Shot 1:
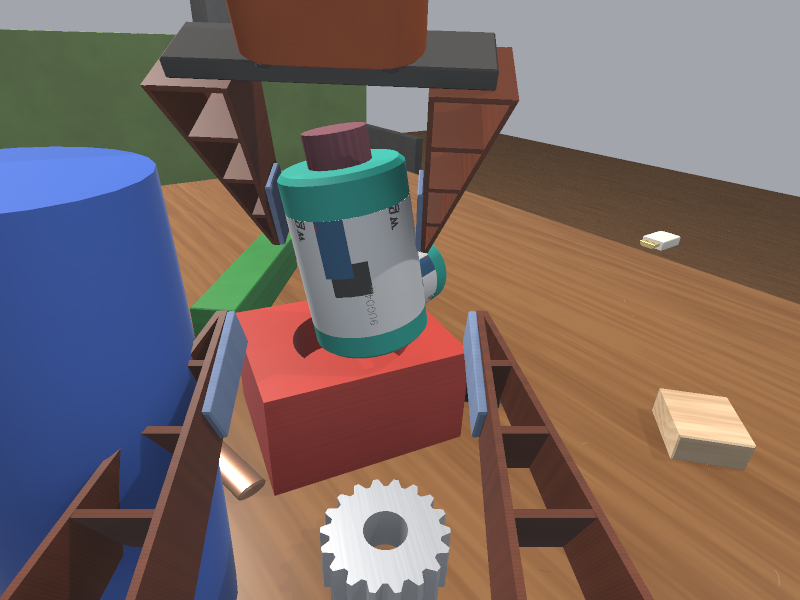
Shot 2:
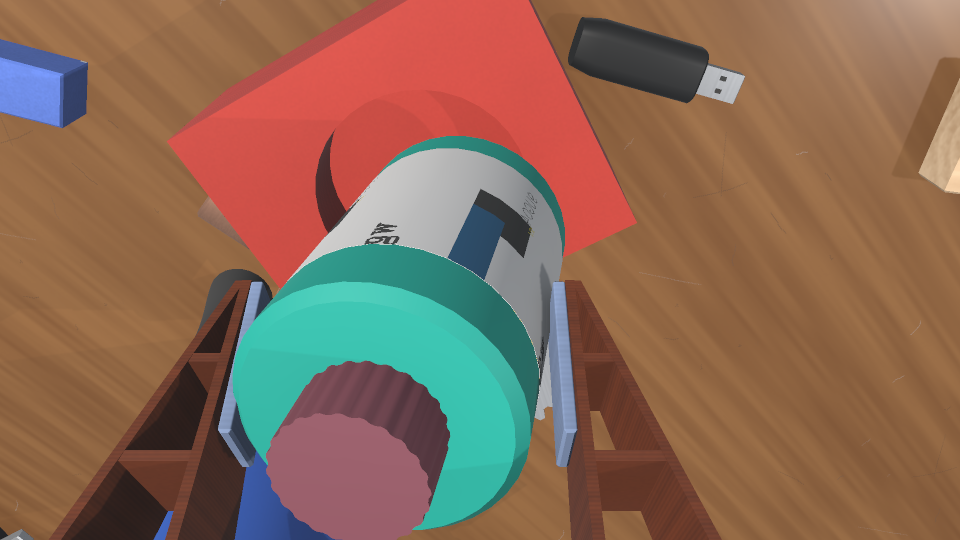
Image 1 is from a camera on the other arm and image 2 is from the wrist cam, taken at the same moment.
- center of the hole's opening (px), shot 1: (351, 336)
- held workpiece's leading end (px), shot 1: (373, 329)
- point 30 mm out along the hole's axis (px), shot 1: (350, 274)
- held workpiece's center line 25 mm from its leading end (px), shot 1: (362, 276)
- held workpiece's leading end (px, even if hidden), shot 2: (464, 230)
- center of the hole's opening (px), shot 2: (423, 196)
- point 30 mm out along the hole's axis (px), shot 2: (413, 253)
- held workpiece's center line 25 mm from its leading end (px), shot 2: (441, 281)
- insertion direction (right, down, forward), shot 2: [0.00, -0.47, 0.88]
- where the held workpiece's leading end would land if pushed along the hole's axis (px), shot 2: (465, 217)
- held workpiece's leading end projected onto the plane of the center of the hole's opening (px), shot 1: (373, 344)
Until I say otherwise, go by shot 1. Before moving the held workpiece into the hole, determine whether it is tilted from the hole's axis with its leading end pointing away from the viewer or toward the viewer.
toward
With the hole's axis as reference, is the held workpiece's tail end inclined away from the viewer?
yes
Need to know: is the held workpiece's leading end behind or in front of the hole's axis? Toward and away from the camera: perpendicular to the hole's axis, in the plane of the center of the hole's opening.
in front
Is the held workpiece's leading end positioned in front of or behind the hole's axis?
in front
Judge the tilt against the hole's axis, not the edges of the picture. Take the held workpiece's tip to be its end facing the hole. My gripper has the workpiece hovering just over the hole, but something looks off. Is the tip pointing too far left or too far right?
Too far right.
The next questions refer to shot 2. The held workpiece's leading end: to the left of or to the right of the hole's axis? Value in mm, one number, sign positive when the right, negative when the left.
10.7
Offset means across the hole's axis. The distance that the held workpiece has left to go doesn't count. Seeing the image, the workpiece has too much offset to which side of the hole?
The right
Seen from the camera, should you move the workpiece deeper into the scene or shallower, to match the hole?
Shallower
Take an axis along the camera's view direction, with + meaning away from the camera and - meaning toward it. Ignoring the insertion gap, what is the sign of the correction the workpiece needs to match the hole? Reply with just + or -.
-
